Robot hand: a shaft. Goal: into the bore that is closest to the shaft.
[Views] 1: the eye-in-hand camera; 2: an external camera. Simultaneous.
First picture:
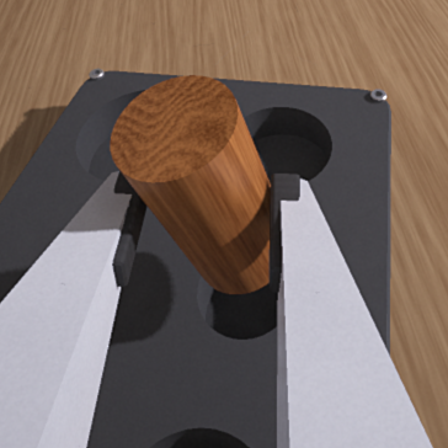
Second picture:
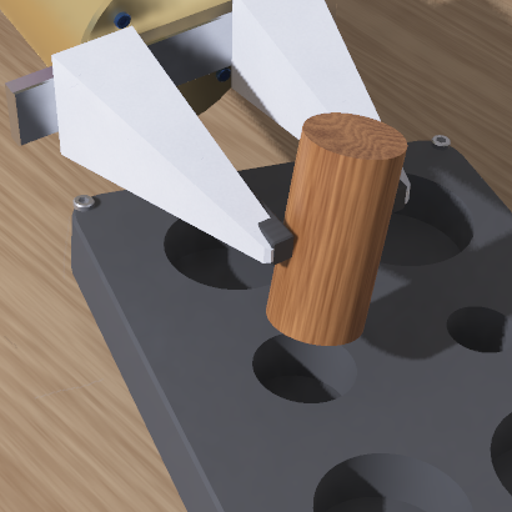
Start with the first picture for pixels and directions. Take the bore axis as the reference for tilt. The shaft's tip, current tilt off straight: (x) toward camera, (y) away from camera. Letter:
y

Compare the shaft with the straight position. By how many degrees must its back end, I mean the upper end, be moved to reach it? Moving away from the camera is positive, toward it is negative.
+3°

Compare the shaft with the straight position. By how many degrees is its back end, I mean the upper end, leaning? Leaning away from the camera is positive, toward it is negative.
-3°

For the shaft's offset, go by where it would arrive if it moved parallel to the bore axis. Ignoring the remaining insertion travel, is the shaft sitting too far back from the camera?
Yes.

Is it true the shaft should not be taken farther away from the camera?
Yes

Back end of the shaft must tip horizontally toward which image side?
Right

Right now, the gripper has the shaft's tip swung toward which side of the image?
Right

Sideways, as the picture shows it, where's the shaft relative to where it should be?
Too far right

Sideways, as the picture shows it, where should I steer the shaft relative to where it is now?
Further left
